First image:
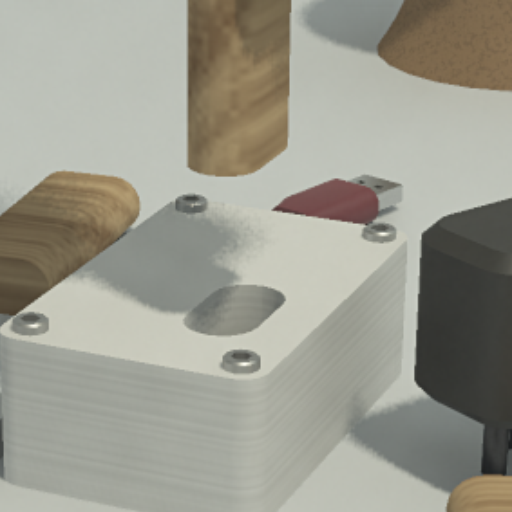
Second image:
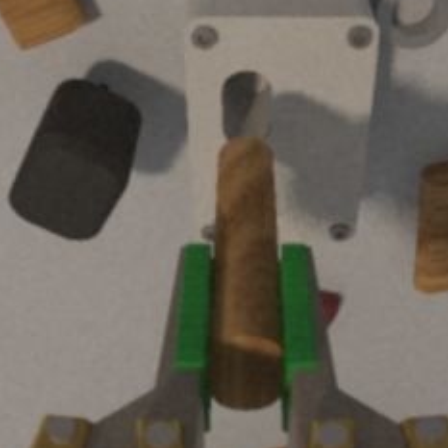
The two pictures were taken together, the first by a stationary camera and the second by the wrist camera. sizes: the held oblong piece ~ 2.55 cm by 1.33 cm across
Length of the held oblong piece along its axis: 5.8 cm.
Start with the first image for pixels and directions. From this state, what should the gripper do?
It's lined up and straight, so guide it straight in.
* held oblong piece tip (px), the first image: (237, 154)
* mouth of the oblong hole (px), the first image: (235, 309)
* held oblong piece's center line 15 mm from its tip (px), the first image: (238, 73)
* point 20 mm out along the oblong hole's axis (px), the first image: (236, 207)
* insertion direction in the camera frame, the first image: [-0.01, 0.90, 0.43]
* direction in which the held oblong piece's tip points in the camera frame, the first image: [-0.01, 0.90, 0.43]
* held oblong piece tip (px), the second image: (245, 177)
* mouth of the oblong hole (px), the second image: (246, 110)
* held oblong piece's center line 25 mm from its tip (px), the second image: (245, 250)
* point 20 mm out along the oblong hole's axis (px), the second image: (246, 153)
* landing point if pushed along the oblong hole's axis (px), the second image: (245, 109)
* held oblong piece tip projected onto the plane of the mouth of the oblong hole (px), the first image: (235, 310)
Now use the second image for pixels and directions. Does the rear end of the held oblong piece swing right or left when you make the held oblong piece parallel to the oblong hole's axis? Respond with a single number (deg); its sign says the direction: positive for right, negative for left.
0
